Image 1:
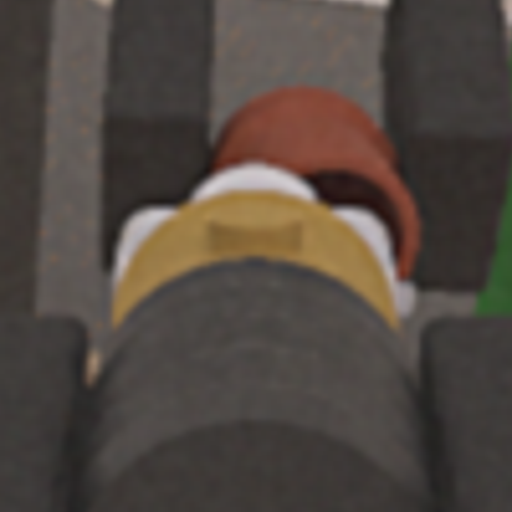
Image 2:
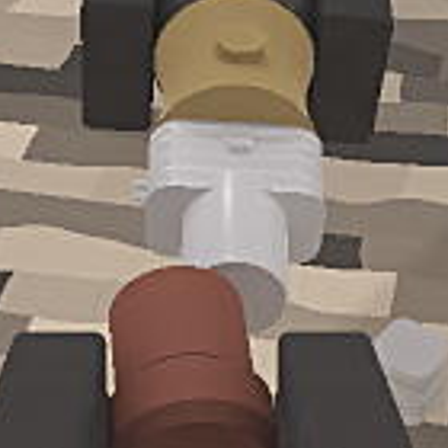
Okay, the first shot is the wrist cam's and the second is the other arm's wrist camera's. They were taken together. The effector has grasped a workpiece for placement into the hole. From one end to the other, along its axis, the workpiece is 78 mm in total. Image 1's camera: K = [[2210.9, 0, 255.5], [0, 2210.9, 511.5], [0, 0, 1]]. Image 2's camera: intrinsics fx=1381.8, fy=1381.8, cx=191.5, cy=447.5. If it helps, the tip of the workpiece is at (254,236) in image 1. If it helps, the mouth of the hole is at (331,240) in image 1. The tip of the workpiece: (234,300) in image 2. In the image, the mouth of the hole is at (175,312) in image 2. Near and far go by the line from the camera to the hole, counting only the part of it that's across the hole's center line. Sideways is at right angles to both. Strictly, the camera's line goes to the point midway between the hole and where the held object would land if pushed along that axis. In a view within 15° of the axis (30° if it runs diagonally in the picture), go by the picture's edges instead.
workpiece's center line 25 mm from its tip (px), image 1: (254,319)
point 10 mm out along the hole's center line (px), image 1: (348,271)
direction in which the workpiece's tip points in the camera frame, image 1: [0.00, -0.38, 0.92]
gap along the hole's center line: 0.9 mm
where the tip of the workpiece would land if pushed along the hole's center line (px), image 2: (235,305)
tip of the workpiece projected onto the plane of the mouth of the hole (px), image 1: (253,233)
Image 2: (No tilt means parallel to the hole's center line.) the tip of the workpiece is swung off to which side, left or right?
left
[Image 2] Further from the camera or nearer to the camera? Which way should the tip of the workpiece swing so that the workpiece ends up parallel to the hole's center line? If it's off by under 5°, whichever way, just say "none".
none
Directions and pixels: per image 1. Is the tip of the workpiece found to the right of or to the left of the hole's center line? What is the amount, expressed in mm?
left, 6.1 mm
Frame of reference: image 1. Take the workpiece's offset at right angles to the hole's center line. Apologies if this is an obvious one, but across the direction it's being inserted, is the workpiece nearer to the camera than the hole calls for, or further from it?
nearer
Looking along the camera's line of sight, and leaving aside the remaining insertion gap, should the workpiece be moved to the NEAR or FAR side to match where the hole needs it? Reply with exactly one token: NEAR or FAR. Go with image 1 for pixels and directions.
FAR
